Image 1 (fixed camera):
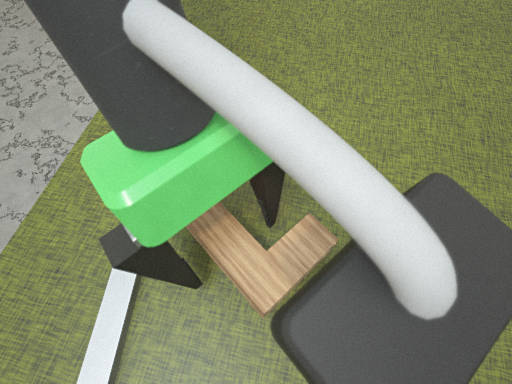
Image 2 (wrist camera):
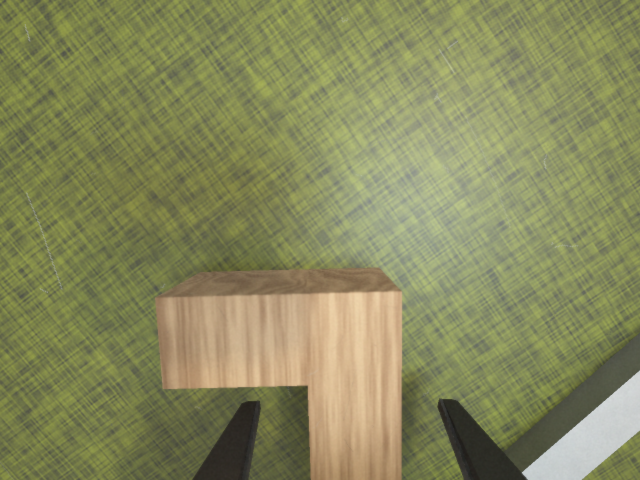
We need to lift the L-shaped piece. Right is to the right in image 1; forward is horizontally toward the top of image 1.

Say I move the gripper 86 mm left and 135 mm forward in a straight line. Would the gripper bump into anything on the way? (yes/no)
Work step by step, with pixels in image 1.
Path of the gripper's tip: [236, 253] to [148, 110]
Height above the table: 18 mm to 18 mm
Nothing is in the way.
Answer: no
